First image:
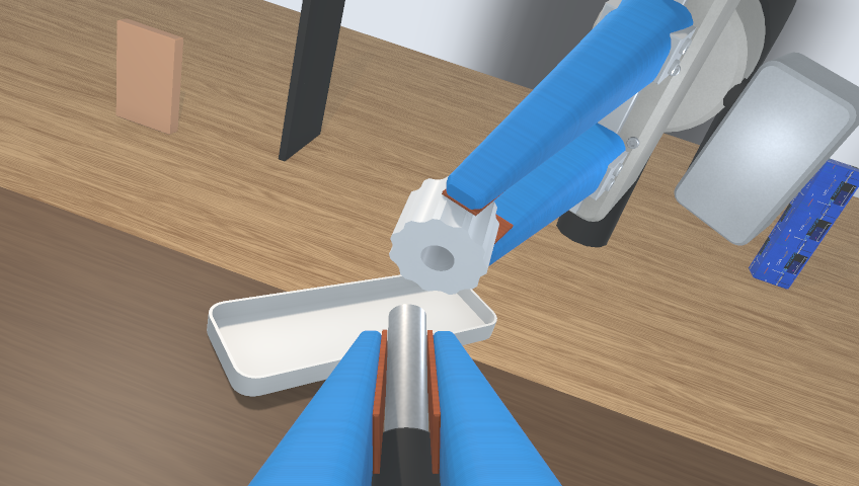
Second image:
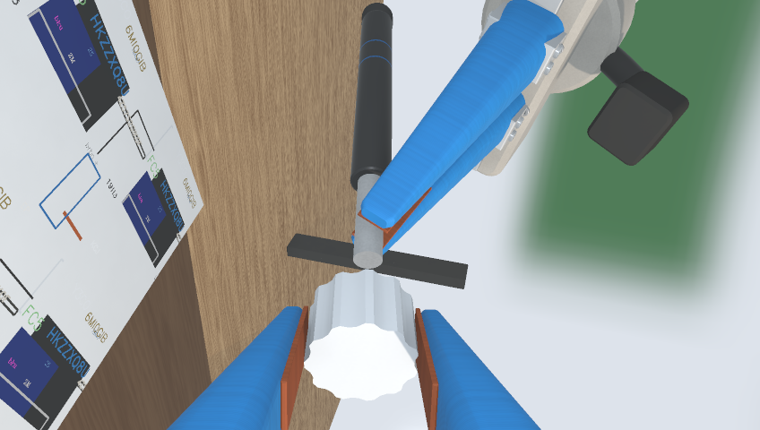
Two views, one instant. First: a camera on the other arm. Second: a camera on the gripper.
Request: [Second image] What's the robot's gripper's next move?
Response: Swing the gripped dial's back end 15° to the far side, pivoting on its leading end. Move the gripped dial 1 mm right and 8 mm to the far side. Then slide it straight on.
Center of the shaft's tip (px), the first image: [407, 316]
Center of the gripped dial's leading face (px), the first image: [437, 258]
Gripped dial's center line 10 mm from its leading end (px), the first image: [446, 233]
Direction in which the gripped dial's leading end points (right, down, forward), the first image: [-0.25, 0.65, -0.72]
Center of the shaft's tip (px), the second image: [367, 260]
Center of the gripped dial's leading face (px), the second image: [362, 308]
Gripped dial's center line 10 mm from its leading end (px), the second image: [361, 338]
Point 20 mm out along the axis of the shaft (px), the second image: [365, 321]
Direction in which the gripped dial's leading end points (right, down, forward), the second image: [-0.02, -0.56, 0.83]
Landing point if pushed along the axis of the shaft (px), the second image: [364, 243]
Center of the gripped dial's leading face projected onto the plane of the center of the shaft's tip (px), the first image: [439, 323]
